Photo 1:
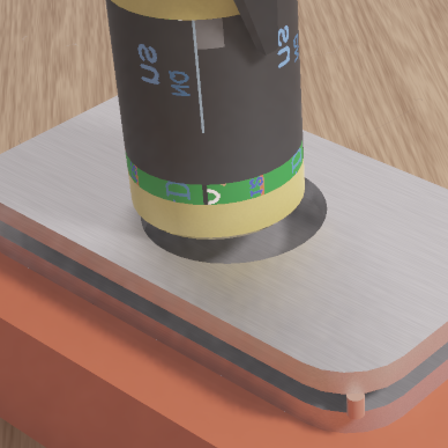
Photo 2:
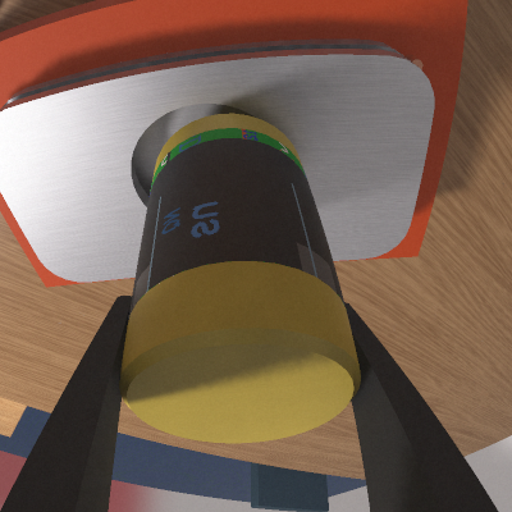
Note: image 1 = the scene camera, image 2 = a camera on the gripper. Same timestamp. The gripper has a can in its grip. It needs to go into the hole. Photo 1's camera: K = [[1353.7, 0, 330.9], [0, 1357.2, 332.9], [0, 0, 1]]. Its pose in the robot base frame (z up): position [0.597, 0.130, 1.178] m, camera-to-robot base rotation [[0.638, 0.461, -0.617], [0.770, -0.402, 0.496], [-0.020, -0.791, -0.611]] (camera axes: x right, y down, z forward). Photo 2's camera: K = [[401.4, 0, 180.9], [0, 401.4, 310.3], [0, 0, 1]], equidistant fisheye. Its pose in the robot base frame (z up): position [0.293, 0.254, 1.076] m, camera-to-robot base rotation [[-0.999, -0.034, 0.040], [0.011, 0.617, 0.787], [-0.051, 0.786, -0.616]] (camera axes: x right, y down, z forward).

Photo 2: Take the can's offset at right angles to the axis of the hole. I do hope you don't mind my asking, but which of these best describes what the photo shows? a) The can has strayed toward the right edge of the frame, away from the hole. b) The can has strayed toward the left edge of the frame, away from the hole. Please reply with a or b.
a

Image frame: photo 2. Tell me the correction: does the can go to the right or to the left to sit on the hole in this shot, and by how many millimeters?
To the left, 7.7 millimeters
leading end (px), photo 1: (218, 195)
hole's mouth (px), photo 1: (234, 210)
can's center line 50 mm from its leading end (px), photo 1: (206, 52)
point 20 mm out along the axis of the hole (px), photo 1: (230, 156)
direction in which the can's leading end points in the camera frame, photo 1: [0.02, 0.79, 0.61]
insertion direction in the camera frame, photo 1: [0.02, 0.79, 0.61]
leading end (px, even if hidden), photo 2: (228, 177)
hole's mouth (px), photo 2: (208, 174)
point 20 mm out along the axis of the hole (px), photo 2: (208, 205)
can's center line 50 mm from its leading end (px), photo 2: (235, 272)
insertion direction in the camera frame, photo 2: [0.05, -0.79, 0.62]
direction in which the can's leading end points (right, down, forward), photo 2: [0.05, -0.79, 0.62]
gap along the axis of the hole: 2.4 mm
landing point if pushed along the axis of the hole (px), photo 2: (228, 174)
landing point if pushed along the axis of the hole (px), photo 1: (219, 201)
